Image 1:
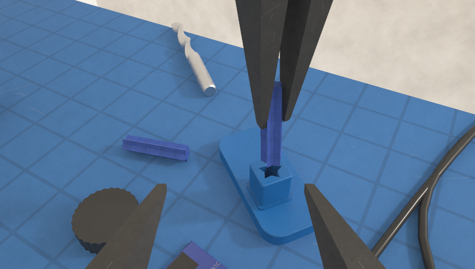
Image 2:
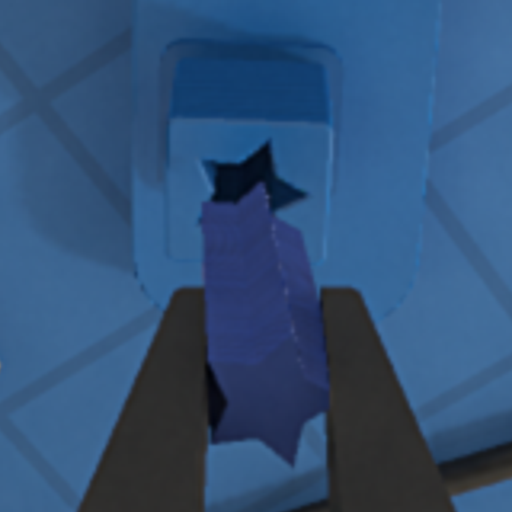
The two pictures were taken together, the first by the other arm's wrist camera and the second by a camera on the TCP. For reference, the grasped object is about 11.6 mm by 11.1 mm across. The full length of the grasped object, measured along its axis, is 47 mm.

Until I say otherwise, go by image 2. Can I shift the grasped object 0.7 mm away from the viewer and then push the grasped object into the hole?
Not yet. That move goes the wrong way. Swing the grasped object's tail end 3° to the left and 11° away from the viewer, pivoting on its tip. Turn it 2° clockwise, as seen from its tail end. Move the grasped object 0.7 mm toward the viewer. Then guide it straight in.
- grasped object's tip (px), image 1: [271, 161]
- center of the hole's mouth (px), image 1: [270, 169]
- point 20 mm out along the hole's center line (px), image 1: [272, 145]
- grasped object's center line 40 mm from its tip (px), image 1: [272, 97]
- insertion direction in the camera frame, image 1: [0.02, 0.72, 0.70]
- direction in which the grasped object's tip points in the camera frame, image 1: [0.05, 0.84, 0.55]
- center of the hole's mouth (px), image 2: [247, 194]
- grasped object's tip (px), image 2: [246, 231]
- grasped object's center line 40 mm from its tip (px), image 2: [265, 368]
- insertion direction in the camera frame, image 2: [0.00, -0.37, 0.93]
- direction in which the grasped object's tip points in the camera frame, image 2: [-0.05, -0.19, 0.98]
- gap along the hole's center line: 7.9 mm
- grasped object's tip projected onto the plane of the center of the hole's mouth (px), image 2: [246, 200]
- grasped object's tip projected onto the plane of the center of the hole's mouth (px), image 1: [271, 170]
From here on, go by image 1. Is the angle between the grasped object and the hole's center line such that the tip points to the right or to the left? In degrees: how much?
right, 3°
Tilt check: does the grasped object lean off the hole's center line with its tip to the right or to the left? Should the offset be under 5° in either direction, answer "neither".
neither
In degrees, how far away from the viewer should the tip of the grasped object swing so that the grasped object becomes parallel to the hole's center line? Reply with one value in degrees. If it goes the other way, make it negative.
+11
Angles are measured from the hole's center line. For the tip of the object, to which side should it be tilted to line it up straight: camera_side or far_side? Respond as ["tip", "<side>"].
["tip", "far_side"]
